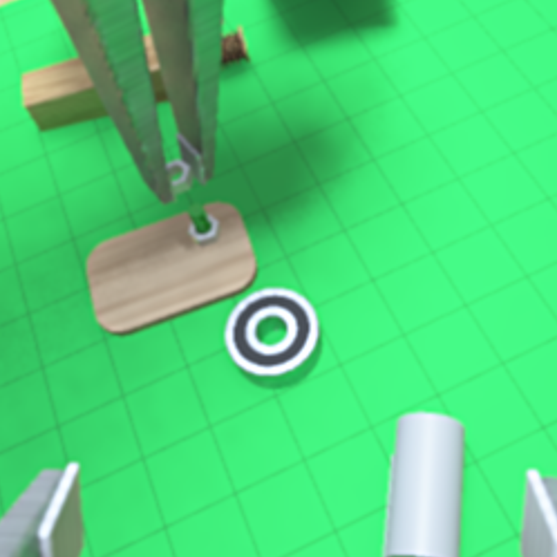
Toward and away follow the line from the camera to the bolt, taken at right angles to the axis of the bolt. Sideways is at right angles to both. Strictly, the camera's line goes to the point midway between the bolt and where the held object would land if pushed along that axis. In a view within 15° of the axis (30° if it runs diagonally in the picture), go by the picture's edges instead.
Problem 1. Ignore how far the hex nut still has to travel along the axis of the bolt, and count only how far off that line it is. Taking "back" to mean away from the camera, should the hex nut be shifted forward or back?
forward
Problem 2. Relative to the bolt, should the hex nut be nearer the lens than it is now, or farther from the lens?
Nearer
